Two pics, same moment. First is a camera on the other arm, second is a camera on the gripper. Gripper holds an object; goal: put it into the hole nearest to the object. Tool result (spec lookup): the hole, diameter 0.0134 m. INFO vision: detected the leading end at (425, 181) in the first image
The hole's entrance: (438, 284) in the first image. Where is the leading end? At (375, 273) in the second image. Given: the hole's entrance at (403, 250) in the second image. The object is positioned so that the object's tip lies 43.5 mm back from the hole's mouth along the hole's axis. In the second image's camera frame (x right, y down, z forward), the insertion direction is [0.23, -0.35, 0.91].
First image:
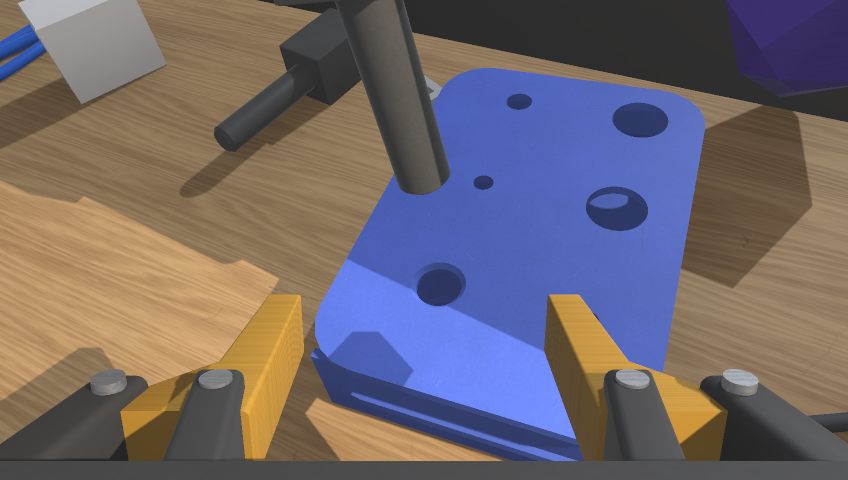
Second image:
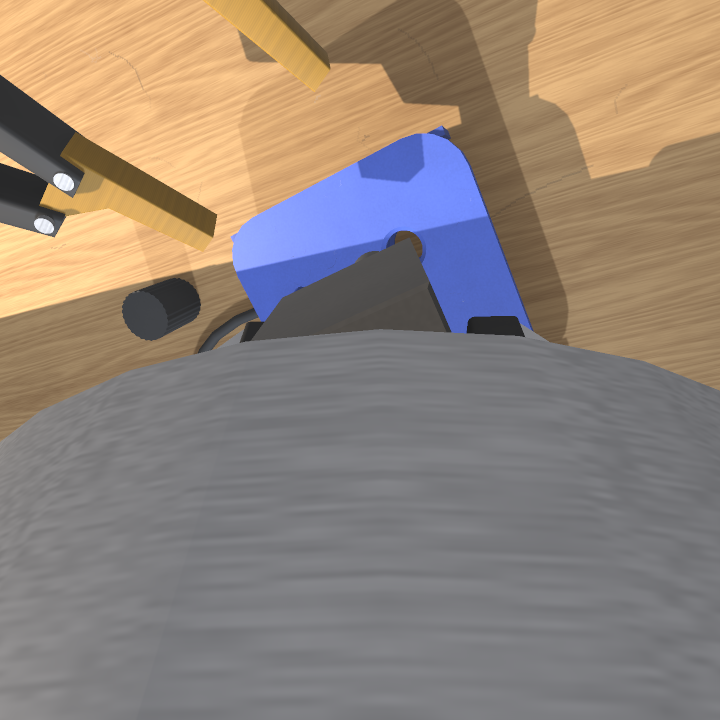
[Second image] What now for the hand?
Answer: Swing the object's rear end 12 degrees to the left, pivoting on its leading end. Move the object 1.2 mm to the right. Then slide it straight in.
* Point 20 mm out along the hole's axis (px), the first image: (431, 240)
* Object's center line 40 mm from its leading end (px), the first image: (377, 27)
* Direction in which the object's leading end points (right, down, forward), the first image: [0.25, 0.73, 0.64]
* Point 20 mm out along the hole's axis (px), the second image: (393, 259)
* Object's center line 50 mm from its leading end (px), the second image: (374, 326)
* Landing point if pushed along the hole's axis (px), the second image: (400, 249)
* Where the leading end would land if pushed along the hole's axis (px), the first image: (441, 286)
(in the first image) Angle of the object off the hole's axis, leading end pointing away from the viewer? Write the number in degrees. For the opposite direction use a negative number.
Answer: -9
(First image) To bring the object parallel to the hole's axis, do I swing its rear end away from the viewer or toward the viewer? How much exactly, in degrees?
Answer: Toward, 9 degrees
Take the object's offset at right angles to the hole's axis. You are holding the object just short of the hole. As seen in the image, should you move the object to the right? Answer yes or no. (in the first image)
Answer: No
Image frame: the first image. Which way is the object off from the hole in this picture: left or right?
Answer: right
